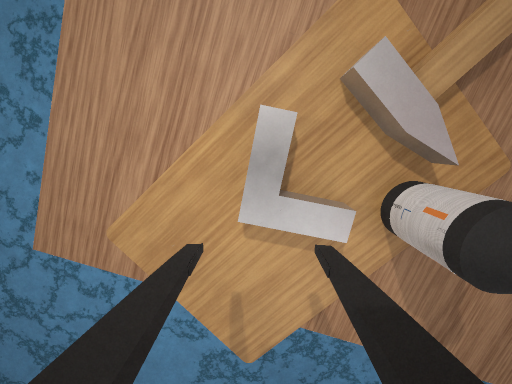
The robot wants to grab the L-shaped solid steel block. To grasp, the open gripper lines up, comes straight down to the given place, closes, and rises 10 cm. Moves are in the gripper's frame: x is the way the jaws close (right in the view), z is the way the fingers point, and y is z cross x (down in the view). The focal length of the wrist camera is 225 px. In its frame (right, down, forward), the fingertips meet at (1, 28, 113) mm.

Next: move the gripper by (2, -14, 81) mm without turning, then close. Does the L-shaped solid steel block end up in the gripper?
Yes.

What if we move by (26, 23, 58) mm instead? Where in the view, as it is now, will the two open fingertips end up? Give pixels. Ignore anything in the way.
(255, 242) and (328, 243)

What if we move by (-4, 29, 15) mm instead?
(204, 281) and (298, 283)

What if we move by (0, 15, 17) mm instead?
(211, 257) and (306, 259)
